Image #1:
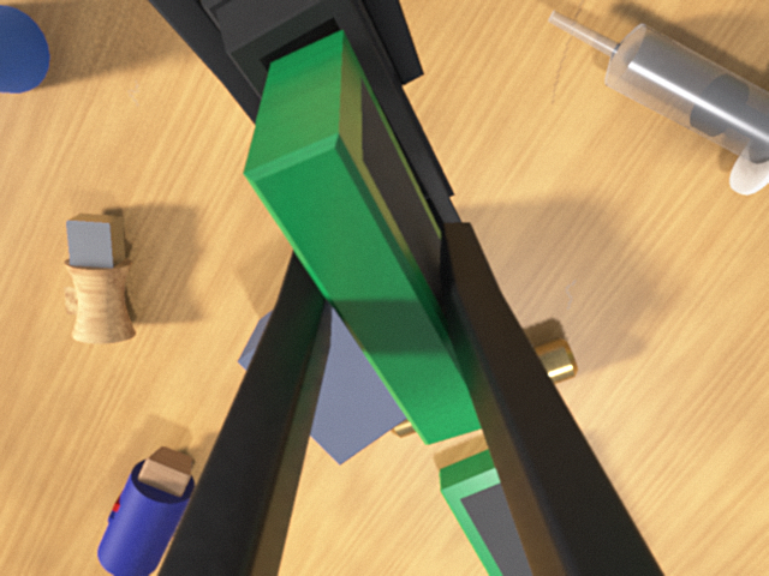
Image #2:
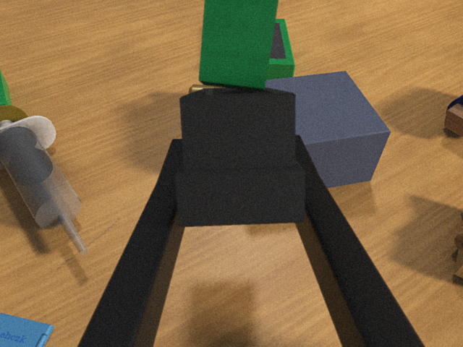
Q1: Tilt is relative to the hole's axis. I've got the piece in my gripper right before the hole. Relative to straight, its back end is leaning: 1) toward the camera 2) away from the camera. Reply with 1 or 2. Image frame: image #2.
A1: 1
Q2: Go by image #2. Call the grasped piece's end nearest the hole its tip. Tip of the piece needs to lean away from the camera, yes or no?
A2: No
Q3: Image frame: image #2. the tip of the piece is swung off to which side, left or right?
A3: left
